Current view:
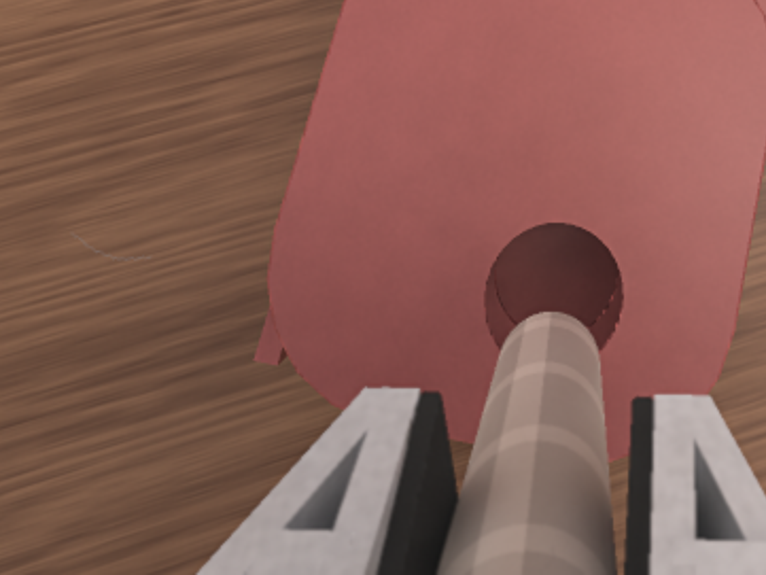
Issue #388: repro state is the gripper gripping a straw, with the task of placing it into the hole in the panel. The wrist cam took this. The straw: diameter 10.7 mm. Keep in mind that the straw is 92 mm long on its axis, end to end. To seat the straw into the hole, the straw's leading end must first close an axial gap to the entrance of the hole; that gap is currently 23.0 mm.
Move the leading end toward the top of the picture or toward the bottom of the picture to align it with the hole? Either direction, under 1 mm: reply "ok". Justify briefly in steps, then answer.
Leading end at x=548, y=367, hole at x=554, y=297
Gap along the axis ≈ 23.0 mm
Pushed straight in, it lands at x=554, y=315
Its miss has a component of 18.2 px toward the bottom of the picture
Scale that way ≈ 8.54 px/mm
Offset = 18.2 / 8.54 = 2.1 mm
So: Up
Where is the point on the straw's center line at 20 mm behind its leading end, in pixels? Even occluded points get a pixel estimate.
x=542, y=435
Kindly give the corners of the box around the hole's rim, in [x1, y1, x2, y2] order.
[484, 222, 623, 374]
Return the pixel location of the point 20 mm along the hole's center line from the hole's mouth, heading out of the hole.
x=549, y=337
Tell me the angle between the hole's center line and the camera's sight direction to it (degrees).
11
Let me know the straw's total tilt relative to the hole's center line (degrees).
0
